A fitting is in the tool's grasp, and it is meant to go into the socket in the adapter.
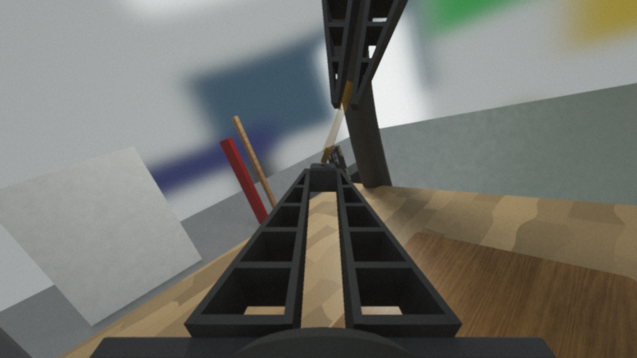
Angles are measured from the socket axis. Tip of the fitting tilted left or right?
Left
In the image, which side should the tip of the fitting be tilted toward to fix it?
Right
